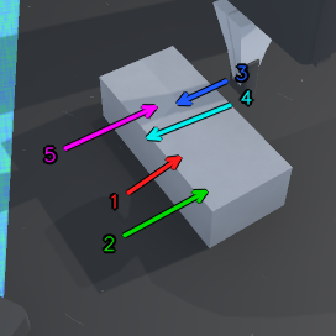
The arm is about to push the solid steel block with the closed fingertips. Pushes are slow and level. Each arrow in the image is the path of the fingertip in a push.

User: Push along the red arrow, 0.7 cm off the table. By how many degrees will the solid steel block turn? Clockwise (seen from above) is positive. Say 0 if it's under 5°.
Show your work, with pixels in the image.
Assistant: The push goes from [128, 192] to [178, 158].
In the image, it goes mostly right.
The center of mass is at [189, 139]. Projected to the push's height, it's at [189, 152].
The push's line passes through the center of mass.
Pushing right, through the center of mass, slides it with almost no turn.
Answer: 0
